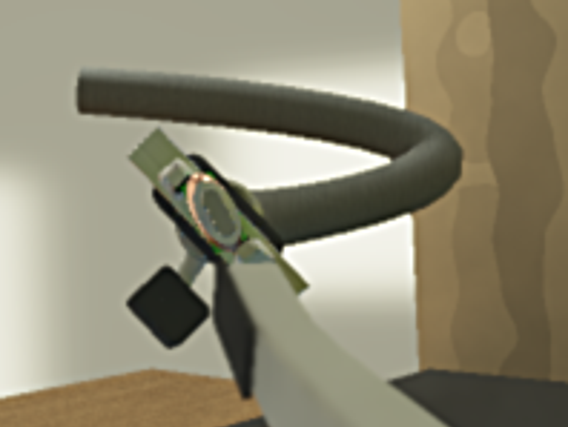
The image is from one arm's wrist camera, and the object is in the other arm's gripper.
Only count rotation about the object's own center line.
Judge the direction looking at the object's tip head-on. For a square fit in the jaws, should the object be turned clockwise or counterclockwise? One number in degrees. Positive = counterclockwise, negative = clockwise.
15.0
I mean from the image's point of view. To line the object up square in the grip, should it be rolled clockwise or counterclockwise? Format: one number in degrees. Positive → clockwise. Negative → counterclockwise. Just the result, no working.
-15.0
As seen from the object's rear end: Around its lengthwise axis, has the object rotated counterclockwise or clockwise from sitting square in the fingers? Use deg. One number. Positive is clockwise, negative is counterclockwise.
-15.0
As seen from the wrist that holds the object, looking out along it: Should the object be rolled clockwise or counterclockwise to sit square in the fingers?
clockwise
